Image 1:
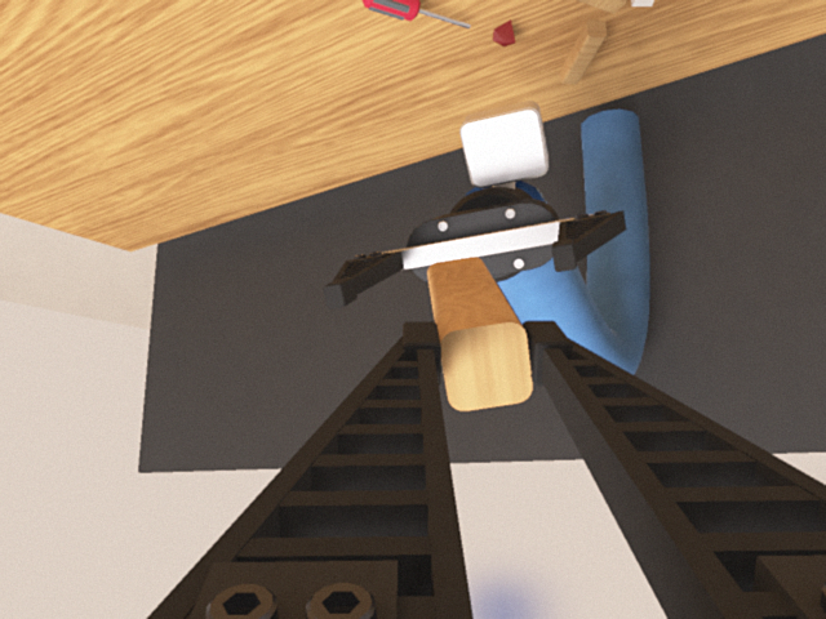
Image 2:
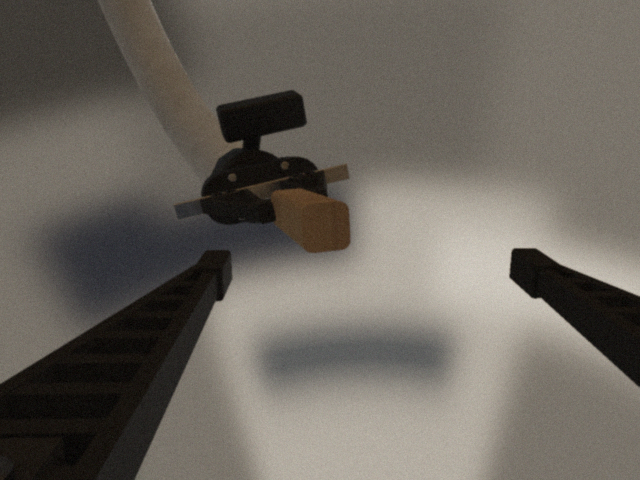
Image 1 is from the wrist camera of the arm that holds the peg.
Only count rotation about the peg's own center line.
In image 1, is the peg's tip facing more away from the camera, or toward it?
away

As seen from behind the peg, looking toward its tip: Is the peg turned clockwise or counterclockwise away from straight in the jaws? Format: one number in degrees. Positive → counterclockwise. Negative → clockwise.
9
